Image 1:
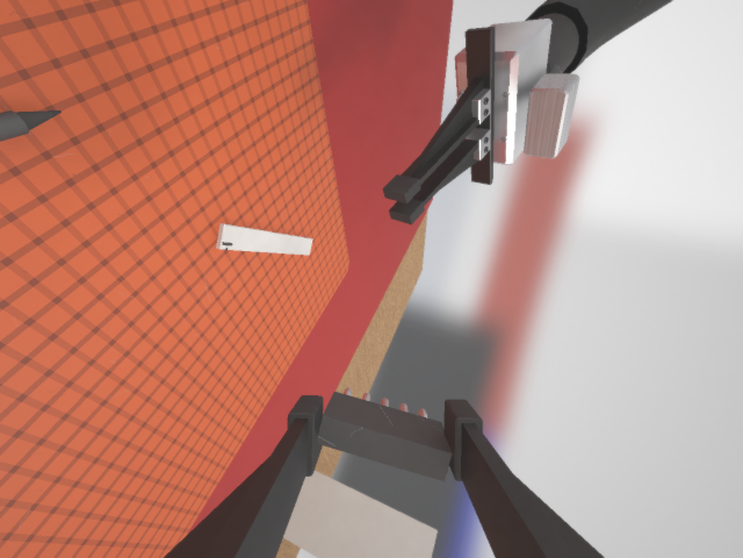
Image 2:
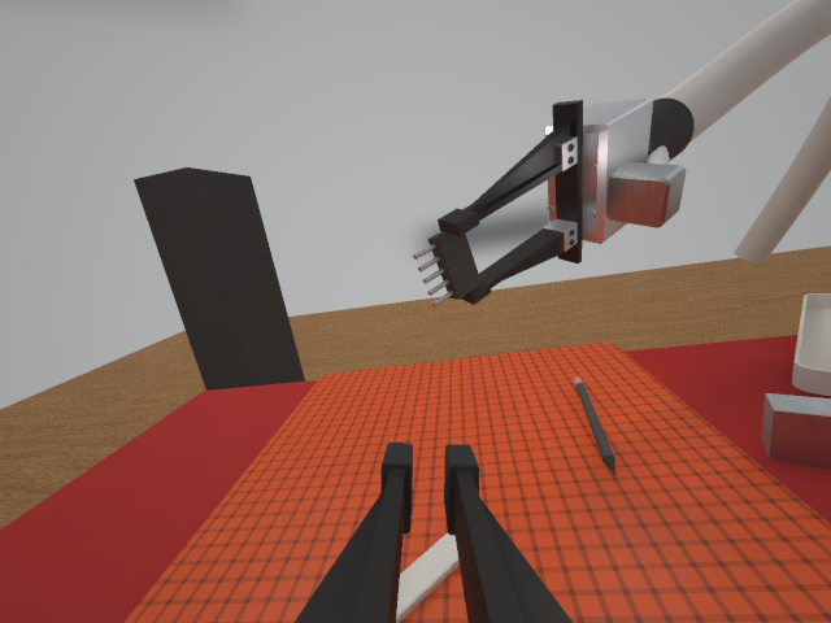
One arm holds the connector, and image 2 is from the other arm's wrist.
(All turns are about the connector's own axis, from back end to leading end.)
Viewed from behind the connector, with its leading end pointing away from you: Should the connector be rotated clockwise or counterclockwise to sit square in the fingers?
Counterclockwise

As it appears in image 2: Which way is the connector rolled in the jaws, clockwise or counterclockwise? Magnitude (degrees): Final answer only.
Counterclockwise, 14°
